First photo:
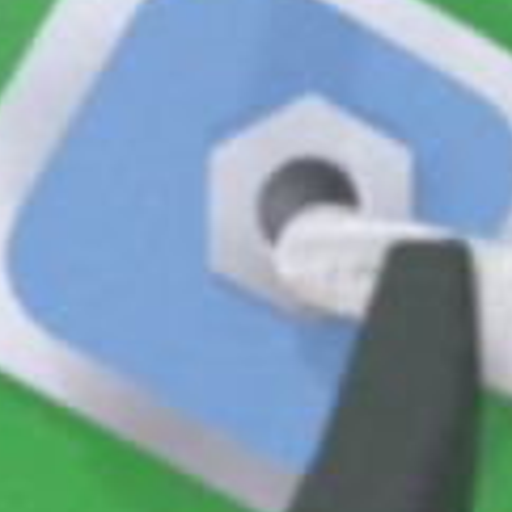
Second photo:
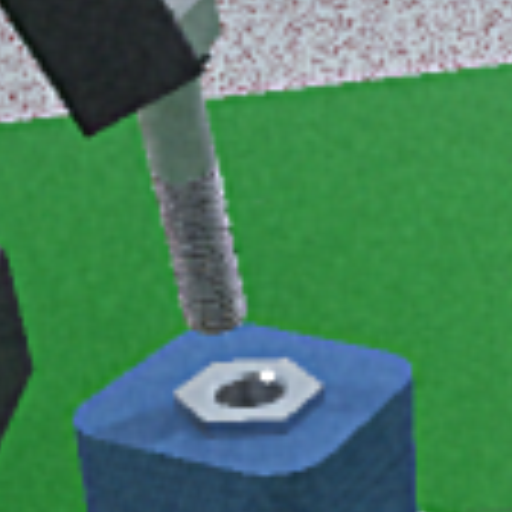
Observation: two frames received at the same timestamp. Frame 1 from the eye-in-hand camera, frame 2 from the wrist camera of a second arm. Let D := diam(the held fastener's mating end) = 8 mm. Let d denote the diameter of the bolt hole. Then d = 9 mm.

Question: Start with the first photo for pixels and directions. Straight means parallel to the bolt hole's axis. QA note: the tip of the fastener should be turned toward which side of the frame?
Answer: Right
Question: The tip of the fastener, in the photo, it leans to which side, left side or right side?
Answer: left
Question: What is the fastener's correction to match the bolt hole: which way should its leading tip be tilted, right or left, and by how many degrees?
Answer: Right, 17.2 degrees
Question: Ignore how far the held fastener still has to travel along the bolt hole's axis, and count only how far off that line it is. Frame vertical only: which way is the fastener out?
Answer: Toward the bottom
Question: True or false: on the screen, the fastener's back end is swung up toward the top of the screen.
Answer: False
